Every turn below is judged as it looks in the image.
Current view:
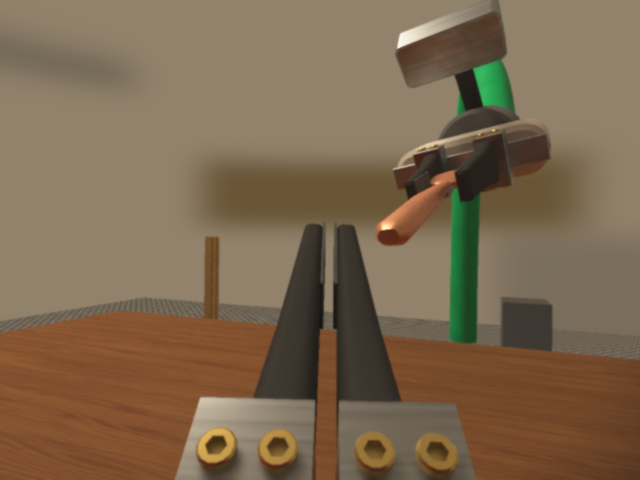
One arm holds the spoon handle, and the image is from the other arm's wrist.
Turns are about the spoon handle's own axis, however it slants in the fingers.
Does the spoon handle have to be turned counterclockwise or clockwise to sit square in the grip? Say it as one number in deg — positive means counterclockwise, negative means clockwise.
3
